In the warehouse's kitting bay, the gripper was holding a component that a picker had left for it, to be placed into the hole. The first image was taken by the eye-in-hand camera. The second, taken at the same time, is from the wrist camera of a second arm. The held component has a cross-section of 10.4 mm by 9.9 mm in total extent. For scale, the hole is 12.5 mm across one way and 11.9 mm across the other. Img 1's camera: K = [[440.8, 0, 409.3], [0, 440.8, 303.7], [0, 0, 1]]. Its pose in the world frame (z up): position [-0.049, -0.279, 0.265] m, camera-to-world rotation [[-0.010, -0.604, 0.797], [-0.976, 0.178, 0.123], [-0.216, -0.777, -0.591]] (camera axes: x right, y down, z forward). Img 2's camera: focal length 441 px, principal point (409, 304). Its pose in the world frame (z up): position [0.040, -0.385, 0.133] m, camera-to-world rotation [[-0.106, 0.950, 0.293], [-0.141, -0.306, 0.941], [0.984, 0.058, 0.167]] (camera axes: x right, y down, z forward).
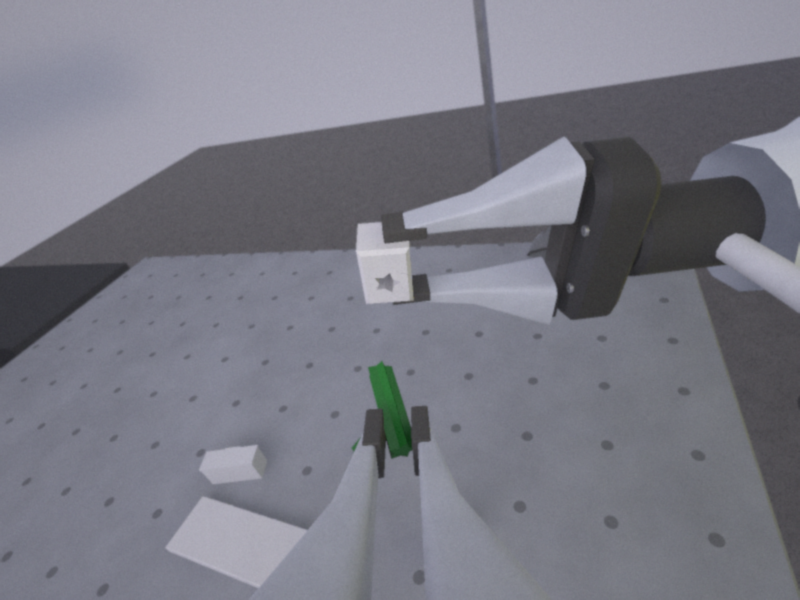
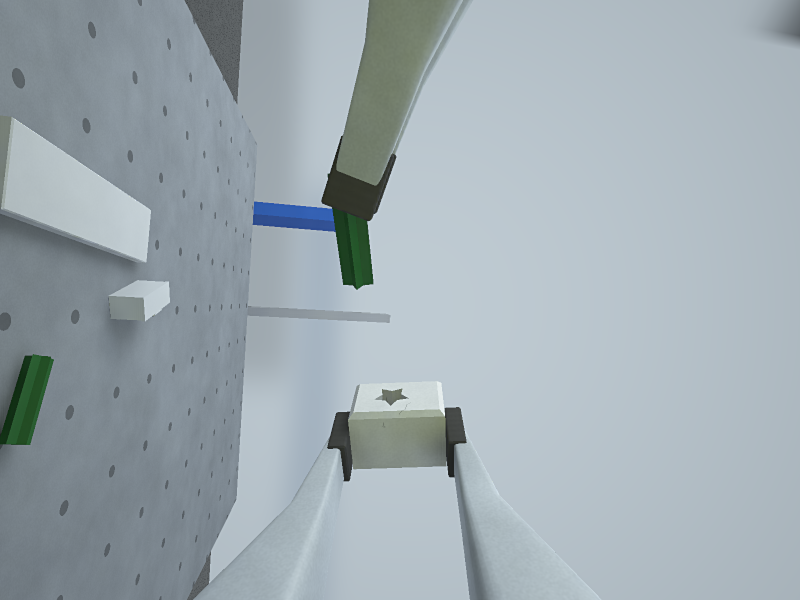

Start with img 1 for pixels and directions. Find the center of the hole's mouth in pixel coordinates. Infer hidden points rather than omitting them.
(386, 283)

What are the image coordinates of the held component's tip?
(378, 369)

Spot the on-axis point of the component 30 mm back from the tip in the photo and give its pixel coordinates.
(397, 433)

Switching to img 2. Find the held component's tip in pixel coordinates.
(359, 282)

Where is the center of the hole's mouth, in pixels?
(391, 396)

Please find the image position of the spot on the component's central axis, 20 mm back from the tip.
(352, 226)

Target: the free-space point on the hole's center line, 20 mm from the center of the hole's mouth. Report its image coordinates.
(388, 344)

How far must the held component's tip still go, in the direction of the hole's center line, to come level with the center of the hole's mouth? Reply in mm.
41.6 mm

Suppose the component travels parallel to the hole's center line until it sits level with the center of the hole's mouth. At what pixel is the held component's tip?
(368, 390)

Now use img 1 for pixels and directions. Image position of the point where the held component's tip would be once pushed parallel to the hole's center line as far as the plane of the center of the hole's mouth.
(379, 297)

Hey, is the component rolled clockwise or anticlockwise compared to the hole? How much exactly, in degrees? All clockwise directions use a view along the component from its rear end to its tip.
clockwise, 2 deg

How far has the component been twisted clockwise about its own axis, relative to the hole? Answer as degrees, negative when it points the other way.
2

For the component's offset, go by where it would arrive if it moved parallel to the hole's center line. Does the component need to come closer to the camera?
Yes.

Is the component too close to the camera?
No.

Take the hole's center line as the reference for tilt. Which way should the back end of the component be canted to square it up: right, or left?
It should be canted left.

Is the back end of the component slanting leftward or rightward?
It slants rightward.

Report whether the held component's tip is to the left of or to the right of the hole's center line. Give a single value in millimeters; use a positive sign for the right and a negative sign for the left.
-3.4

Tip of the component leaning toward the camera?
No

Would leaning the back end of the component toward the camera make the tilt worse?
Yes
